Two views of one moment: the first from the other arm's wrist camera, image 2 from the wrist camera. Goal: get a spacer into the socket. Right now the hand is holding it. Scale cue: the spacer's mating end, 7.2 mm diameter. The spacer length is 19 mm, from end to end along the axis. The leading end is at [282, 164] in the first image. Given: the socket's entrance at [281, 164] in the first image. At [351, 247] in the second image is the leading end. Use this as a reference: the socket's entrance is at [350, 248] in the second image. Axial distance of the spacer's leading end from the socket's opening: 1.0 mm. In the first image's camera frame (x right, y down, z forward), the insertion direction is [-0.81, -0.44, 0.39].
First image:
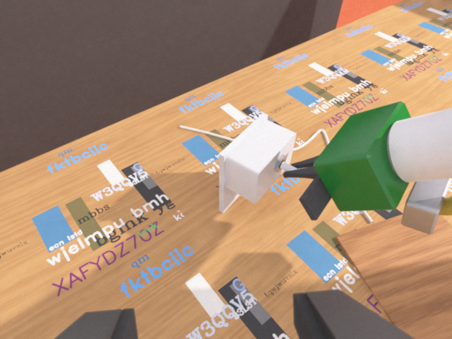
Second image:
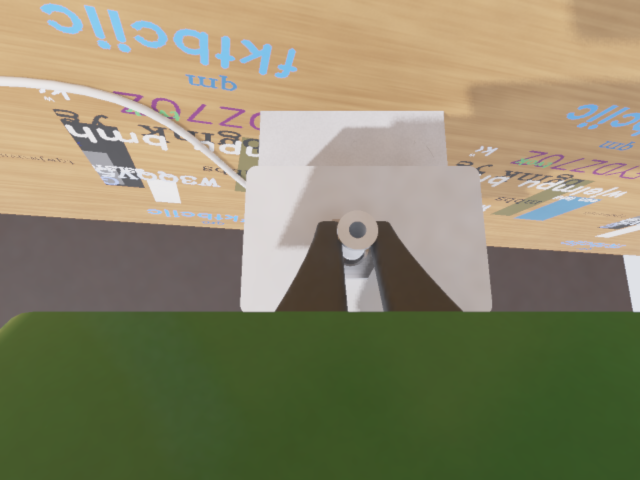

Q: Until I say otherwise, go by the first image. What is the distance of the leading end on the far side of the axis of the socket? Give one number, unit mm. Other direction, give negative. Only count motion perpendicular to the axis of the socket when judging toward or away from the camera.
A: -0.3

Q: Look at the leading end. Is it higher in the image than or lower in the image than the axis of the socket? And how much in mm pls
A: Lower, 0.3 mm

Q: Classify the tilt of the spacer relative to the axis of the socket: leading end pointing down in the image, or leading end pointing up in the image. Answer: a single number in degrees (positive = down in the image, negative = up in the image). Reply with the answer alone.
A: 0

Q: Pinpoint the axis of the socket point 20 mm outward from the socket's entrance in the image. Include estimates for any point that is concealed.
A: [299, 173]

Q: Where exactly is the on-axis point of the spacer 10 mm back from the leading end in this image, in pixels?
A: [290, 169]

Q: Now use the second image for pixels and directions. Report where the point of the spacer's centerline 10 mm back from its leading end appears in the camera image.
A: [354, 238]

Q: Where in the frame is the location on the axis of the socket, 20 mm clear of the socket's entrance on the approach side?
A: [355, 229]

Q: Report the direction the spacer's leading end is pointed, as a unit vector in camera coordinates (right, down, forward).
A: [0.00, 0.23, 0.97]

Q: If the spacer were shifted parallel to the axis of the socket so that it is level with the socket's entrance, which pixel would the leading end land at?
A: [351, 248]

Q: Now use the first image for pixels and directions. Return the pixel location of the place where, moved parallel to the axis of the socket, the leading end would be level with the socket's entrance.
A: [281, 164]
